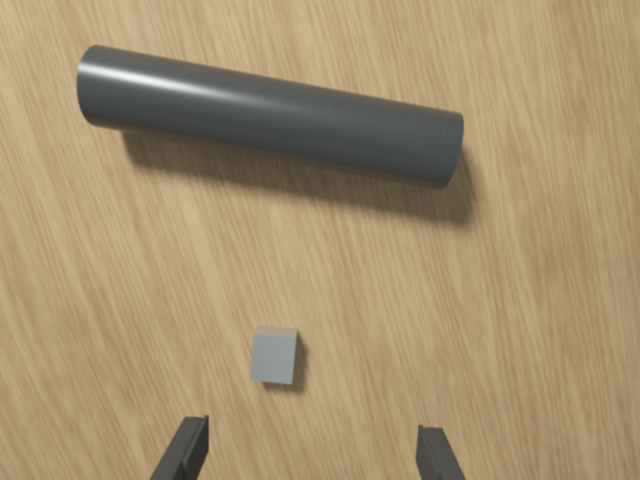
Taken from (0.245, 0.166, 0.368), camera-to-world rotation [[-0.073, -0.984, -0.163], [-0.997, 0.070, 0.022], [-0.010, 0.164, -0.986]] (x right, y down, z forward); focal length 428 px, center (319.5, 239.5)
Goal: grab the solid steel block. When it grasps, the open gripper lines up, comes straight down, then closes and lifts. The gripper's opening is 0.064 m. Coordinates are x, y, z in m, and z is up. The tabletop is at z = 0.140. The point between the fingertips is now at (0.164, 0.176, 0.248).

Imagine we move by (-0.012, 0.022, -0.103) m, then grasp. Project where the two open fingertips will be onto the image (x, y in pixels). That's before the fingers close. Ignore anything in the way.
(221, 341) and (337, 346)

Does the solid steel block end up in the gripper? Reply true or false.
true
